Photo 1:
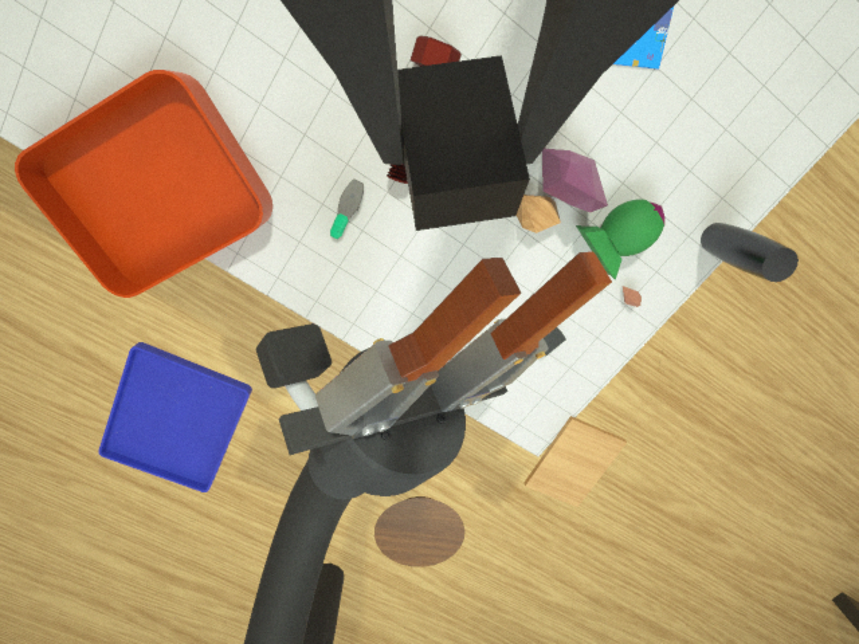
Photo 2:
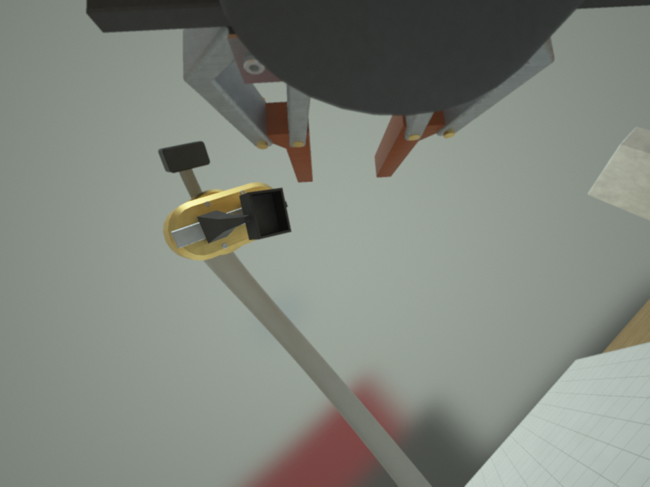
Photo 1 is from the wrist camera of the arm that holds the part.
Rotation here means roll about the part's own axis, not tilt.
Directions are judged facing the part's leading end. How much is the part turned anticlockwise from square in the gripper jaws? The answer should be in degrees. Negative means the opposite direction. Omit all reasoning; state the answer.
-9

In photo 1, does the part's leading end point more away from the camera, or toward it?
away

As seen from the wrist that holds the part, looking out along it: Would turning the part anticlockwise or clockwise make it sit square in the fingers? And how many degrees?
9 degrees clockwise

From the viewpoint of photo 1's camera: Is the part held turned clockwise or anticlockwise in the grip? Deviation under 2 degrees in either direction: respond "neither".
anticlockwise

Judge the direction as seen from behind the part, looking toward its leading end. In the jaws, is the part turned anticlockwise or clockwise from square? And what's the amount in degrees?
9 degrees anticlockwise
